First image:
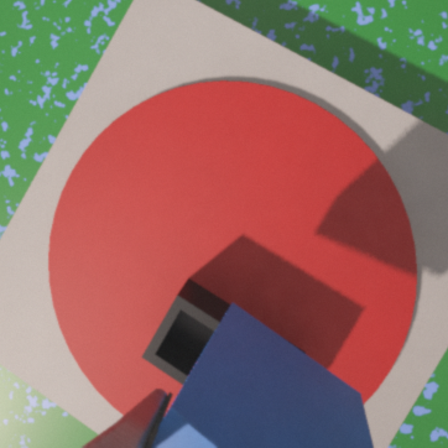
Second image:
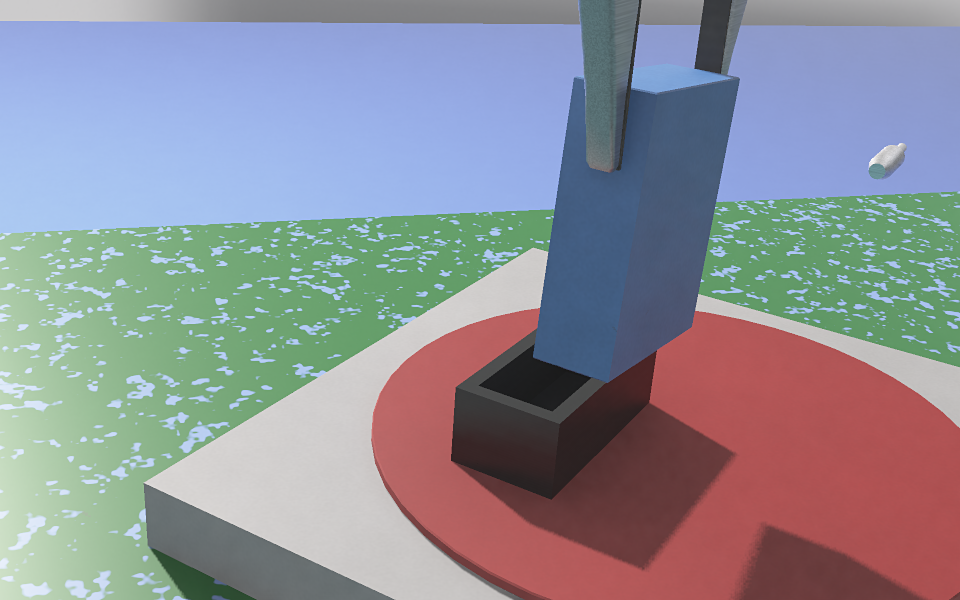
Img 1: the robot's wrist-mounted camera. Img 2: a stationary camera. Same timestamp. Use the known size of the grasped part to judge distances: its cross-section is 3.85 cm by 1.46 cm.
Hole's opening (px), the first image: [223, 368]
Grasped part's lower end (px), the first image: [279, 368]
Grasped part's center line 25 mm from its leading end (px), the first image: [270, 430]
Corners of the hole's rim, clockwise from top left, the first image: [180, 309], [295, 383], [268, 430], [154, 354]
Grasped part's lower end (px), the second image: [616, 342]
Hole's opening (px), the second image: [563, 359]
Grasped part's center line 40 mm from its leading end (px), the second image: [653, 129]
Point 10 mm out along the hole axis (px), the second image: [567, 315]
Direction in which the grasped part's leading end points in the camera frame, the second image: [-0.12, 0.94, 0.33]
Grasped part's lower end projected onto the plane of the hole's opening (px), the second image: [609, 402]
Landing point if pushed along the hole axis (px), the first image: [278, 344]

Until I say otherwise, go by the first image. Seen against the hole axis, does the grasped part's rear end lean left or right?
Left

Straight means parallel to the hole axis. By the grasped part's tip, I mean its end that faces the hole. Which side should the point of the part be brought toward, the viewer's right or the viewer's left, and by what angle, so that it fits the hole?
The viewer's left, 5.6°

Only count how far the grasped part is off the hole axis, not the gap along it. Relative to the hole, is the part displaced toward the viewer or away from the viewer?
Toward the viewer

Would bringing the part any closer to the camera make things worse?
Yes

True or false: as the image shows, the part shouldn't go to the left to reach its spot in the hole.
False

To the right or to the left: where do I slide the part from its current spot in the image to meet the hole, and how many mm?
To the left, 16 mm

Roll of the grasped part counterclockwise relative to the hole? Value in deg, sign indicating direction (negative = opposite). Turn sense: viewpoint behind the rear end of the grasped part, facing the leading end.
-0.9

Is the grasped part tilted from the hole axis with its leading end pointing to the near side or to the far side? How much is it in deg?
Far side, 2.5°

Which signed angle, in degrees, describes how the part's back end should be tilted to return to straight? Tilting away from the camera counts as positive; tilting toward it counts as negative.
+2.5°

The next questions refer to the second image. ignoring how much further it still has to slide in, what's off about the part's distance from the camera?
it's too close
